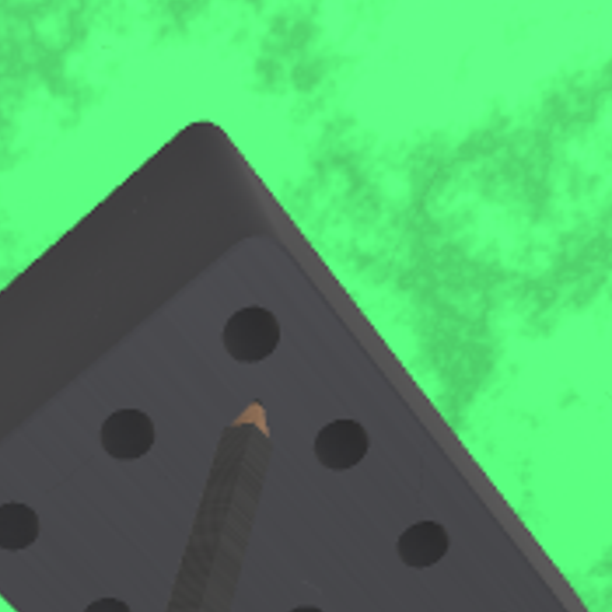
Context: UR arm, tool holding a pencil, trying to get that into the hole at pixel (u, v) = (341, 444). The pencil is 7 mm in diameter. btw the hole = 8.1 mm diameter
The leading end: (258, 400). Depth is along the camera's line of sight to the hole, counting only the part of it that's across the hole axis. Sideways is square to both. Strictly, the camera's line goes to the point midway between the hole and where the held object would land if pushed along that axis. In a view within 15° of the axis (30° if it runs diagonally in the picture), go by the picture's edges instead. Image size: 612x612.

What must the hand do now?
Tilt the pencil's rear end 17° to the right, pivoting on its leading end. Move the pencil 8 mm to the right and 26 mm further from the camera. Then guide it straight in.
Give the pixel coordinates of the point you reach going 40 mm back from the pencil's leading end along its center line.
(202, 592)
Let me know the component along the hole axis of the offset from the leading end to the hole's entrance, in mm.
29 mm
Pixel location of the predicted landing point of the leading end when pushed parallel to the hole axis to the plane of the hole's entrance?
(225, 315)
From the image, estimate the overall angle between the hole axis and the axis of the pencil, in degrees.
17°
